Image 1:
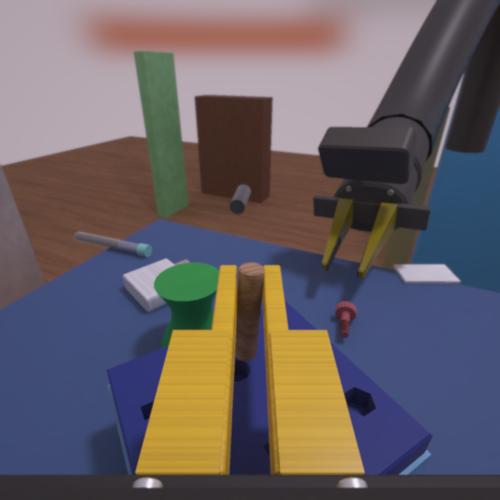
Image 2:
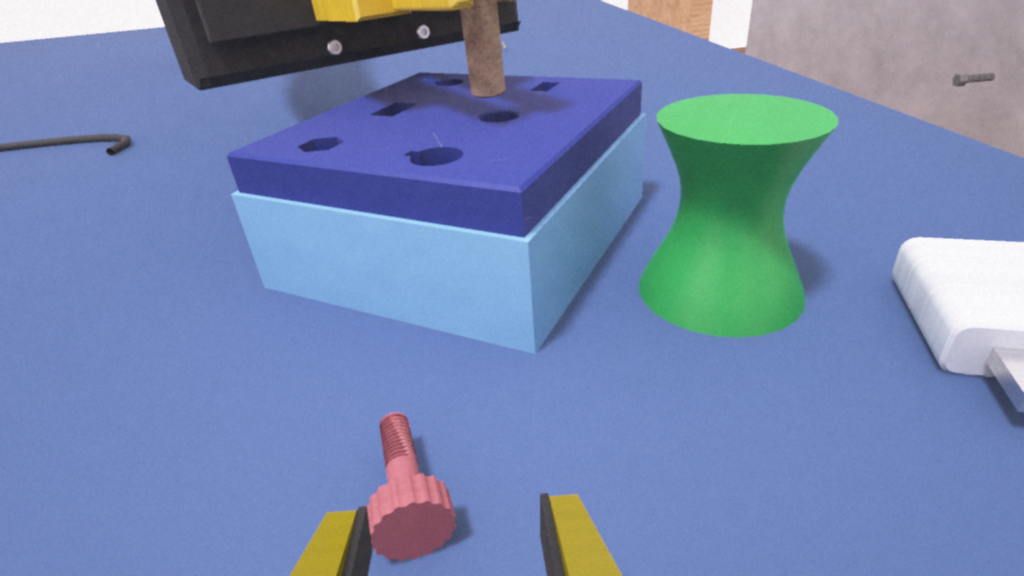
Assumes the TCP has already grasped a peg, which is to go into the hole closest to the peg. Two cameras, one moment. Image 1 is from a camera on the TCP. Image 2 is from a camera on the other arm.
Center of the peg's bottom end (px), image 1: (245, 353)
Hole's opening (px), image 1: (236, 369)
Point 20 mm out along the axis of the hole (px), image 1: (235, 335)
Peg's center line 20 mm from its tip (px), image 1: (248, 315)
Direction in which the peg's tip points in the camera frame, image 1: [-0.06, 0.90, 0.43]
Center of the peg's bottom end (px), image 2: (488, 93)
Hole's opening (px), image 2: (498, 116)
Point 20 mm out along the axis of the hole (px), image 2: (492, 43)
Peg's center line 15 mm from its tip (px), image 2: (482, 36)
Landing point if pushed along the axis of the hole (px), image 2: (491, 120)
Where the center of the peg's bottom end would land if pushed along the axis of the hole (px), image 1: (245, 366)
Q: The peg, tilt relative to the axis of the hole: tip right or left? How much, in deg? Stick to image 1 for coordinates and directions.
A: 4 degrees left
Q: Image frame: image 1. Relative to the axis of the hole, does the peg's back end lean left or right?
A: Right
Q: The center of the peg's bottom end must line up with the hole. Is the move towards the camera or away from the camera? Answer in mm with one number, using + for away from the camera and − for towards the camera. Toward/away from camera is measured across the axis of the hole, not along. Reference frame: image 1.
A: -1.8
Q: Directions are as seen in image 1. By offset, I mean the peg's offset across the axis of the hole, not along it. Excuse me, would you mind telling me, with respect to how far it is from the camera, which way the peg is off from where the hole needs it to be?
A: Too far from the camera
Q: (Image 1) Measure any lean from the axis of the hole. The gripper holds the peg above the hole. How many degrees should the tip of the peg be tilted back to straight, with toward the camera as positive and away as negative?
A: -3°
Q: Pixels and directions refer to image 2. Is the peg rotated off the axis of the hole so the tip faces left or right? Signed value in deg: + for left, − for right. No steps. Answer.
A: -1
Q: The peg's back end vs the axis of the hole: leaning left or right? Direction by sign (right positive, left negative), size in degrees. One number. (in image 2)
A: -1
